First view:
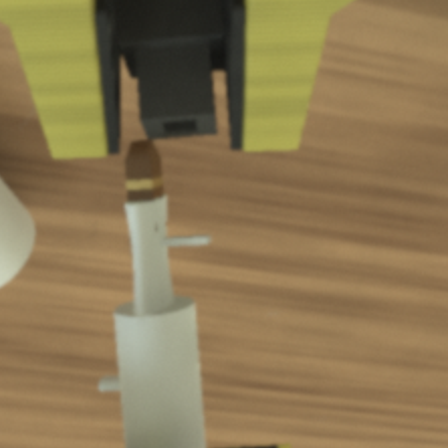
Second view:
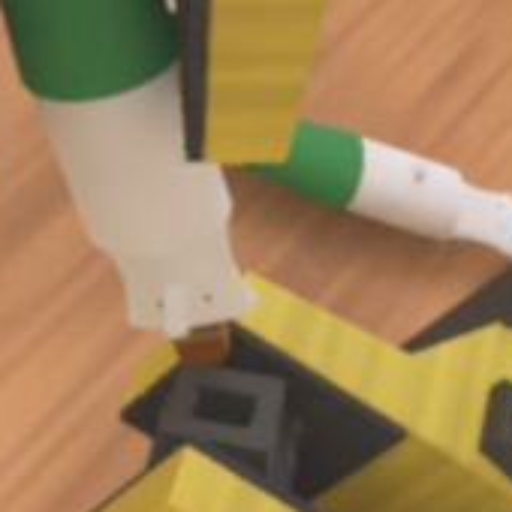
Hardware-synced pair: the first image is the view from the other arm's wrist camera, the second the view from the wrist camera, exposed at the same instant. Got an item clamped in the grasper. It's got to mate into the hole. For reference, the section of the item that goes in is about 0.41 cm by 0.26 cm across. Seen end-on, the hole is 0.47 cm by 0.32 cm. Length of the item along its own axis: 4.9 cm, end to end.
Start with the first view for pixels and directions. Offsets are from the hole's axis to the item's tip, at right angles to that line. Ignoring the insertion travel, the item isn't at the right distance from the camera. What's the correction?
Bring it closer to the camera.

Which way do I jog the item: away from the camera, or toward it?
toward

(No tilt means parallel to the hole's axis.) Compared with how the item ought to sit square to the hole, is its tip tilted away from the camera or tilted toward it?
Toward it

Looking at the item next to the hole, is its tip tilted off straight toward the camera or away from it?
Its tip is tilted off toward the camera.

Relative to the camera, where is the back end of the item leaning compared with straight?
Away from the camera

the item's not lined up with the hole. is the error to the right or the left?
to the left

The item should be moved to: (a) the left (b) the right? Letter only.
b

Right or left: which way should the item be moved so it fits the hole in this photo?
right
